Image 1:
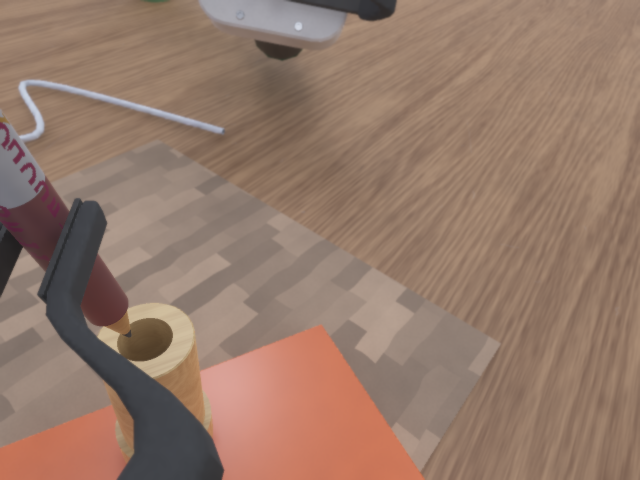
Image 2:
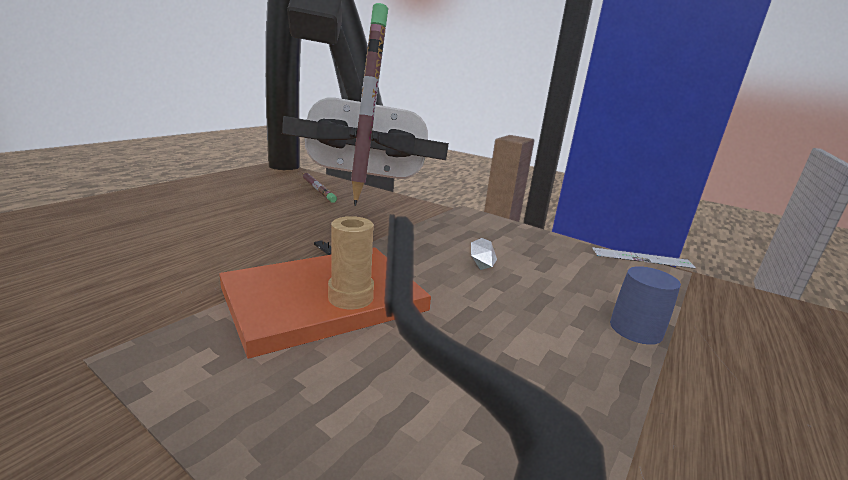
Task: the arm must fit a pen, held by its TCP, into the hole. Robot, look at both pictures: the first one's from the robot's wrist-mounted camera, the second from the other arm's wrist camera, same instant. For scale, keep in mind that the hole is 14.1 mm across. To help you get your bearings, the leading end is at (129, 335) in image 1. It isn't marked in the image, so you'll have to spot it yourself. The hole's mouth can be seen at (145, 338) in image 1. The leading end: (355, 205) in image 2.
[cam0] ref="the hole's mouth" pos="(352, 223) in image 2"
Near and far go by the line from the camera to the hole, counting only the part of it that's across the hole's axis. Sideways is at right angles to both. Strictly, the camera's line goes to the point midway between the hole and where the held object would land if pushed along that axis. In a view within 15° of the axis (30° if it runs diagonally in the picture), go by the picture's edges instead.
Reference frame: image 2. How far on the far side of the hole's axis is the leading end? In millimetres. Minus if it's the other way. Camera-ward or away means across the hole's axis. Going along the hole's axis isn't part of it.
6.0
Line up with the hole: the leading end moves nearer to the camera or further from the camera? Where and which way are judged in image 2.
Nearer
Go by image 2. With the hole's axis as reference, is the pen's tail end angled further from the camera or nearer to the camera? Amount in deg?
Further, 13°
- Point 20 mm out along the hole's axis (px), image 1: (132, 287)
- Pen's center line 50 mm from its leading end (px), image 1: (28, 204)
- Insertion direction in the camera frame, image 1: [-0.09, 0.76, 0.64]
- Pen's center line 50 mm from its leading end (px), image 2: (365, 123)
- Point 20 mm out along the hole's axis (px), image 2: (353, 192)
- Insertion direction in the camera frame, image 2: [-0.08, 0.91, 0.40]
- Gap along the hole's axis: 9.3 mm
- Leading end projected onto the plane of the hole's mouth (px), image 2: (354, 220)
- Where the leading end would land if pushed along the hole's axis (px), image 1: (135, 358)
